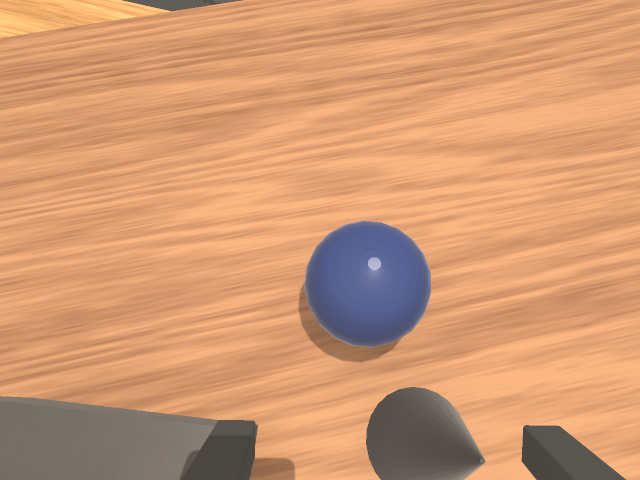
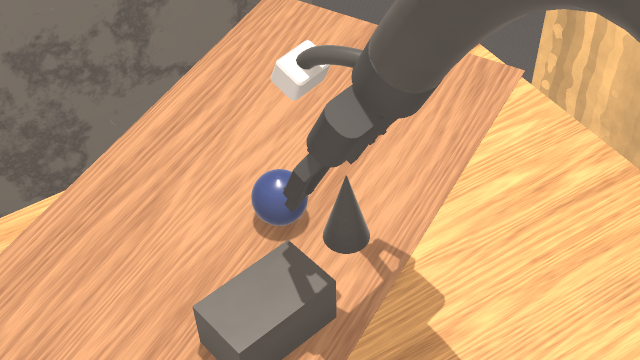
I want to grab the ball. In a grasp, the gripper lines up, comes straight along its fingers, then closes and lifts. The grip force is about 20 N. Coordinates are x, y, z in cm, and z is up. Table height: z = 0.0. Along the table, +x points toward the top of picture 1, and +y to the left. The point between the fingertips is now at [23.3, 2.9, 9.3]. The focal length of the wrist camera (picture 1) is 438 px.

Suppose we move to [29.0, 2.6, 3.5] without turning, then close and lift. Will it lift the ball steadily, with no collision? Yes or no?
Yes

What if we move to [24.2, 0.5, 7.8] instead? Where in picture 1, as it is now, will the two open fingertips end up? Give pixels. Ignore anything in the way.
[344, 400] and [574, 404]

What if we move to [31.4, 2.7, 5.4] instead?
[284, 210] and [450, 213]
